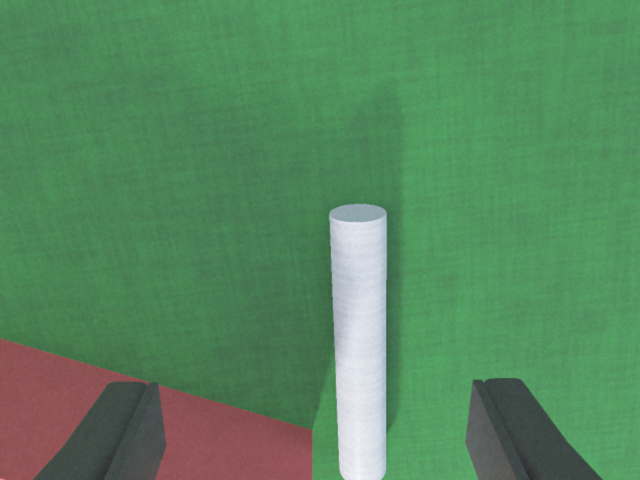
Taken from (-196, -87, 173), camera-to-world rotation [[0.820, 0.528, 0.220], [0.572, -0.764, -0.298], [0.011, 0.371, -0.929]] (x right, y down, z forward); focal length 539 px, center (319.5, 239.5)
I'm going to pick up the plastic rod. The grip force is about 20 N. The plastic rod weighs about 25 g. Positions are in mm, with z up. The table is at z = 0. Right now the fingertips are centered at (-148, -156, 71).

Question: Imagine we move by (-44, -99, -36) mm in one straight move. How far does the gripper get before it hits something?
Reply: About 52 mm

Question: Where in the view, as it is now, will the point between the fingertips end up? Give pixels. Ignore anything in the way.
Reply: (37, 478)

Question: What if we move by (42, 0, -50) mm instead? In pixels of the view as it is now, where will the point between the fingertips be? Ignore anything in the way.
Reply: (417, 369)
